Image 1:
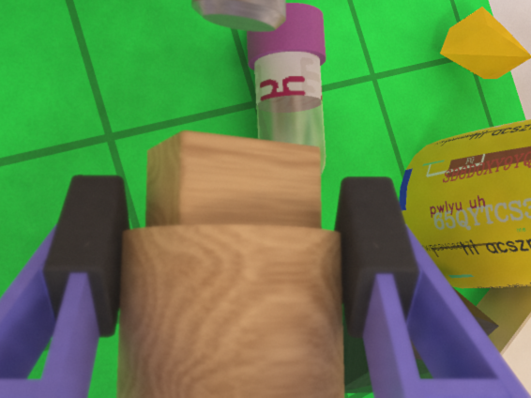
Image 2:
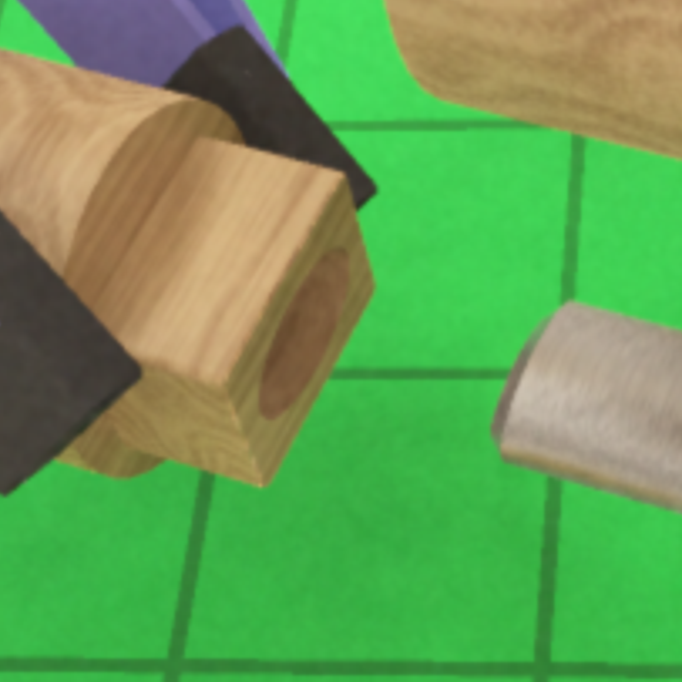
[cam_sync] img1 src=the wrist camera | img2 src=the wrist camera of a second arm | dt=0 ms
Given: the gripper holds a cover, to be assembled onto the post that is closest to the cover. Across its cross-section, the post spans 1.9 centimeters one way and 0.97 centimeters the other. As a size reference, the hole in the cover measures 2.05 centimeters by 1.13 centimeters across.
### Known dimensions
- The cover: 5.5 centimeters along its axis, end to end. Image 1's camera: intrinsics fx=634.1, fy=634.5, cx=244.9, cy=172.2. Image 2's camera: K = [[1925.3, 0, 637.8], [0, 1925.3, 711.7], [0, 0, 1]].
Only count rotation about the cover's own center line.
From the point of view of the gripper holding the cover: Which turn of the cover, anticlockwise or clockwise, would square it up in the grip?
Anticlockwise
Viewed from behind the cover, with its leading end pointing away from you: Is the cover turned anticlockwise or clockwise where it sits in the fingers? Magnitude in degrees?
Clockwise, 26.4°
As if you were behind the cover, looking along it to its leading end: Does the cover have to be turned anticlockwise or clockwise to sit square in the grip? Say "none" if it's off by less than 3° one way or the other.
Anticlockwise
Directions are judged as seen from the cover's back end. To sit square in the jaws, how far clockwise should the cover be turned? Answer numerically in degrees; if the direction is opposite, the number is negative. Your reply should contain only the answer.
-26.4
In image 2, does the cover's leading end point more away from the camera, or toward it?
Toward
